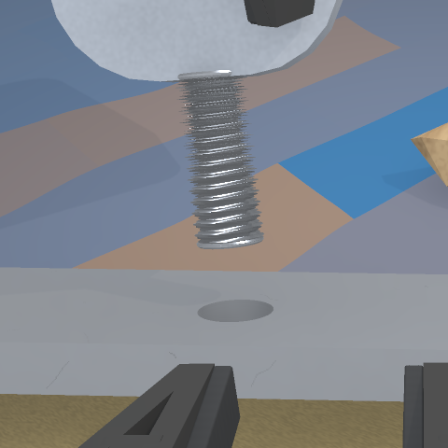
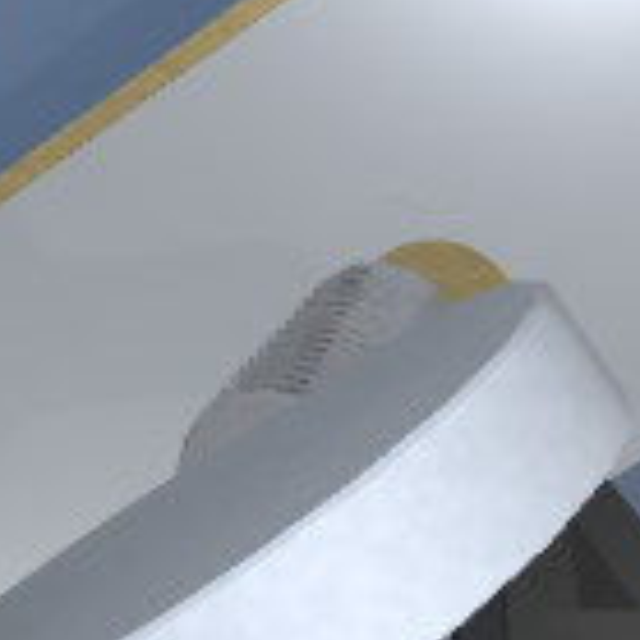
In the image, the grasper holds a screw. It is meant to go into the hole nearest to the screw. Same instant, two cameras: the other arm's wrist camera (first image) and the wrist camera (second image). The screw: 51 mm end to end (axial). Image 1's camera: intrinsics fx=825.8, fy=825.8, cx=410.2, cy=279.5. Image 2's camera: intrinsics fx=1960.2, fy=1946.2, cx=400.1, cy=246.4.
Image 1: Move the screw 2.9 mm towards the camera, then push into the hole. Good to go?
No. Tilt the screw's back end 4° right and 4° towards the camera, pivoting on its leading end. Then make that move, and slide it straight in.
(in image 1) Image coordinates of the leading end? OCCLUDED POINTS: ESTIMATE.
[230, 243]
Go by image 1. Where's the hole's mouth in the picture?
[235, 310]
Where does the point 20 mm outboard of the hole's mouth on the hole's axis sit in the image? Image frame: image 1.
[229, 172]
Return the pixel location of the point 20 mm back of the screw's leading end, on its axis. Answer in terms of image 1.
[213, 103]
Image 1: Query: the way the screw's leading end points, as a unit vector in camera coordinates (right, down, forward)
[0.07, 0.98, 0.21]
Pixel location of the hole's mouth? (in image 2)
[435, 321]
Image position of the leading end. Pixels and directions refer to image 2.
[381, 338]
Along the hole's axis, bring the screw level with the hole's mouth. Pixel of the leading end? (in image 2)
[398, 295]
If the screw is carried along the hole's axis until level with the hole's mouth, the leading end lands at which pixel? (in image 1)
[233, 304]
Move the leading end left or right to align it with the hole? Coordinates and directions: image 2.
Right
